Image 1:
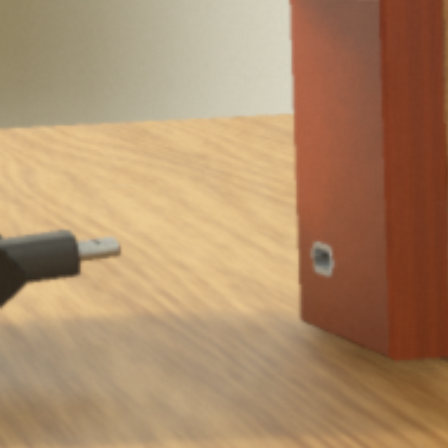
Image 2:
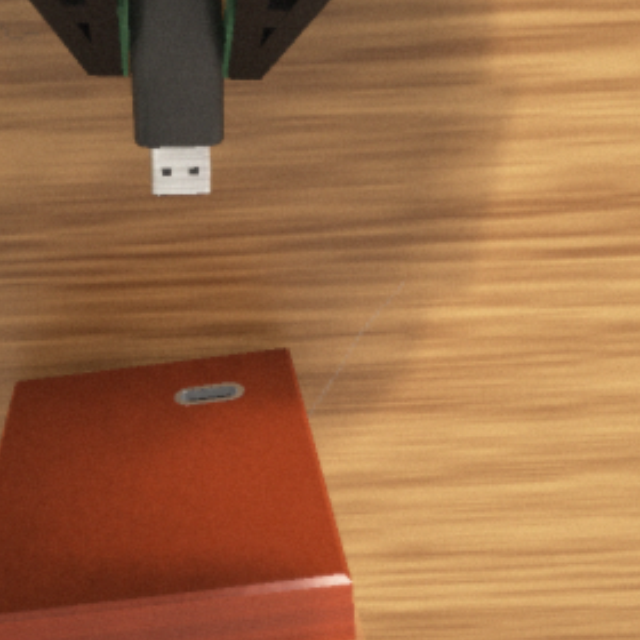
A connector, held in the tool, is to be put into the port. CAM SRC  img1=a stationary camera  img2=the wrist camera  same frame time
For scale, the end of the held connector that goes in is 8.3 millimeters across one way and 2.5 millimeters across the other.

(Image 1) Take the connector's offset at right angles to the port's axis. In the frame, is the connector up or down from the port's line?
It's up from the line in the frame.
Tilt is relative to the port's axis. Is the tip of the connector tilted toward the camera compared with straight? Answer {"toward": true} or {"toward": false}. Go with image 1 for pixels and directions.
{"toward": true}
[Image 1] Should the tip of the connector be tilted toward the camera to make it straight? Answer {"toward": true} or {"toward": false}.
{"toward": false}
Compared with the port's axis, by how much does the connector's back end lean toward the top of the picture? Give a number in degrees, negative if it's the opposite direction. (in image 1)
-4
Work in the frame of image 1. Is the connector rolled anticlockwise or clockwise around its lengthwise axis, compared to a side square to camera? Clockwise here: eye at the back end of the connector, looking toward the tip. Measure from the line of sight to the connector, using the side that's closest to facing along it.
clockwise
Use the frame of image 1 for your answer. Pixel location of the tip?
(117, 246)
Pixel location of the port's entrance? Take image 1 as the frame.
(322, 258)
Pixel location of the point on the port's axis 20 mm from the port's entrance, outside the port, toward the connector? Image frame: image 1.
(206, 267)
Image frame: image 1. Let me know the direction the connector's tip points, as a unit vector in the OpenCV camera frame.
[0.98, -0.14, 0.14]
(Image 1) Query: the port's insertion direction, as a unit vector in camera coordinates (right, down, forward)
[0.97, -0.07, 0.24]
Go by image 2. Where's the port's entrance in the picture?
(209, 393)
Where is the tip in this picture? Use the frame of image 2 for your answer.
(181, 193)
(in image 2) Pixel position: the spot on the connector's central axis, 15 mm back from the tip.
(177, 81)
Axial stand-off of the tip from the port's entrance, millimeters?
35.1 mm
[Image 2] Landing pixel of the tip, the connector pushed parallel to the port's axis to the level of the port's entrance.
(210, 409)
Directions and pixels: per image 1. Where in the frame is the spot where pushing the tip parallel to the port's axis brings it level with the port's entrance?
(321, 231)
